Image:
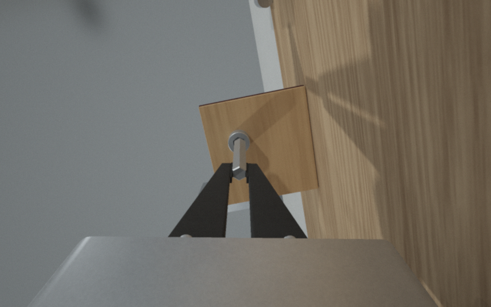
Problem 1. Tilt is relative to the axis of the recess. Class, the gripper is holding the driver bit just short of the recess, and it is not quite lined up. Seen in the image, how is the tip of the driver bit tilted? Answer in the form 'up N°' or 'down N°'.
up 8°
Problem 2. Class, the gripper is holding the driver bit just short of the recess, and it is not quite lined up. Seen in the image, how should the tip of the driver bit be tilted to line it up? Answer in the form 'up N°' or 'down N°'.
down 8°
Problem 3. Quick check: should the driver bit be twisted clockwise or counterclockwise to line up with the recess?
counterclockwise
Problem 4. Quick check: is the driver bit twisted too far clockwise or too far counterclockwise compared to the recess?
clockwise
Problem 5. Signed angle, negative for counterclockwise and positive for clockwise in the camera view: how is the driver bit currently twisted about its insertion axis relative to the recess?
12°
